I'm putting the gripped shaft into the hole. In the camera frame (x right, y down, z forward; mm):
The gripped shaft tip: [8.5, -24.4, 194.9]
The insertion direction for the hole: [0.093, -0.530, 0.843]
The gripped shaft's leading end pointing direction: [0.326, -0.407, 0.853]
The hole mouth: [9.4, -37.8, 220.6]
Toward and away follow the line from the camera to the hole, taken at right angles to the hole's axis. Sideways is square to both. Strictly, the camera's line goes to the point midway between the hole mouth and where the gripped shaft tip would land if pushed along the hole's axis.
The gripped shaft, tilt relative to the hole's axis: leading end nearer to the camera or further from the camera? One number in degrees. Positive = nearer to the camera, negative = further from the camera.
-5.0

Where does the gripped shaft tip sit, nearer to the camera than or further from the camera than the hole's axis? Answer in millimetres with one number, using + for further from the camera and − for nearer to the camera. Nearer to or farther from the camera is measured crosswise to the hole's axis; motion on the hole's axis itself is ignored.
-2.5

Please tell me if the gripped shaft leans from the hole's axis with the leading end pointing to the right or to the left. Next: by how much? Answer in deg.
Right, 14.4 degrees

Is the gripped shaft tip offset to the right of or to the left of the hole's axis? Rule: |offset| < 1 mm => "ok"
Right
